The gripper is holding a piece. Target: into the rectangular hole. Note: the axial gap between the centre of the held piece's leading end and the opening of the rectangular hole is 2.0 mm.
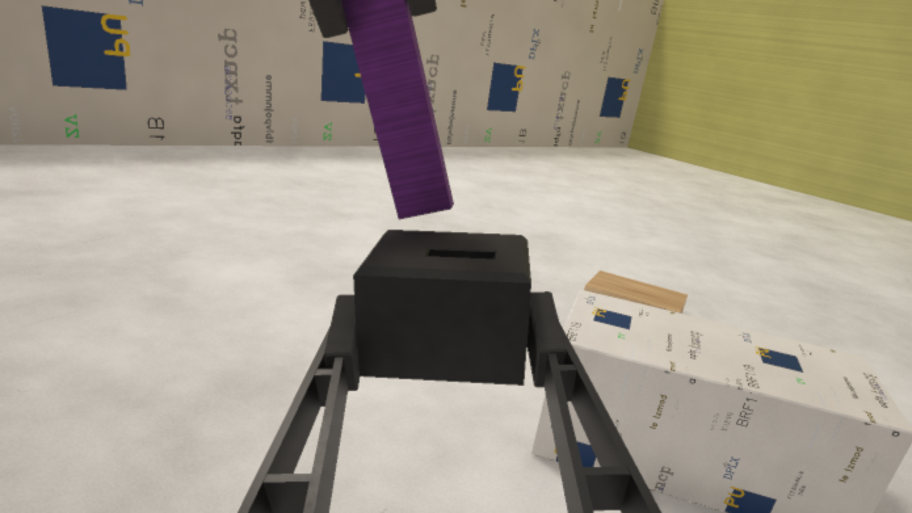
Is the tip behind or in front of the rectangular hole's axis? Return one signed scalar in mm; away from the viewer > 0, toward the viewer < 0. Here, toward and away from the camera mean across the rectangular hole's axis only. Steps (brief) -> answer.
Tip at (426, 211), rectangular hole at (461, 253)
Gap along the axis ≈ 2.0 mm
Pushed straight in, it lands at (426, 218)
Its miss has a component of 33.3 px away from the viewer
Scale that way ≈ 1.0 px/mm
Offset = 33.3 / 1.0 = 33.3 mm
Answer: 33.3
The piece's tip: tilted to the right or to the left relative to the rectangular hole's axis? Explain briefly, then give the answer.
Tip at (426, 211)
50 mm back along its center line: (379, 18)
If it were straight, that would be at (426, 12)
The difference has a component of 47.2 px to the left
At about 4.0 px/mm, that's 47.2 / 4.0 = 11.8 mm
Its tail end leans asin(11.8 / 50) = 14° that way, so its tip points to the right
Answer: right
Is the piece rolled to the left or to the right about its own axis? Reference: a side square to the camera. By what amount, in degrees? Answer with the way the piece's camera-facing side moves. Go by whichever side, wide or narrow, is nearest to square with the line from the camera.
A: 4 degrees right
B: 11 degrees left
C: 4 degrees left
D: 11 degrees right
B
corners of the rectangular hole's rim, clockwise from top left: (430, 247), (494, 250), (494, 258), (426, 255)
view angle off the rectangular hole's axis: 74 degrees
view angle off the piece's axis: 79 degrees
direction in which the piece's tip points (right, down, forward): [0.22, 0.90, 0.39]
